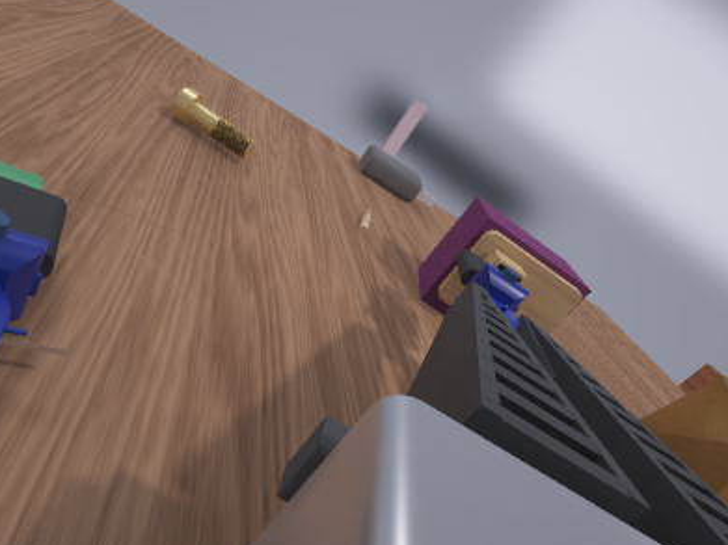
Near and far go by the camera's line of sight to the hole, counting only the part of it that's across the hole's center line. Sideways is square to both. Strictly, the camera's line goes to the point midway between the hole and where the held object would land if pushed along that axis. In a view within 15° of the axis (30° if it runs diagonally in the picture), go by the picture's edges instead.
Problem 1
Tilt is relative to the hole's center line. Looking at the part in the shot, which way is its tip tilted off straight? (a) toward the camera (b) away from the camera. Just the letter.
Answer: b
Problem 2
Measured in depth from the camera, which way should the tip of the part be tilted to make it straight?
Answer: Toward the camera
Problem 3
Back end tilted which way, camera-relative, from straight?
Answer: Toward the camera.
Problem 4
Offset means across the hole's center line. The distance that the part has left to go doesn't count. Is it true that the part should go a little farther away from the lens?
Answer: Yes
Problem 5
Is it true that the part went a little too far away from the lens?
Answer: No
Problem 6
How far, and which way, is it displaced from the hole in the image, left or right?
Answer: 7.3 mm left
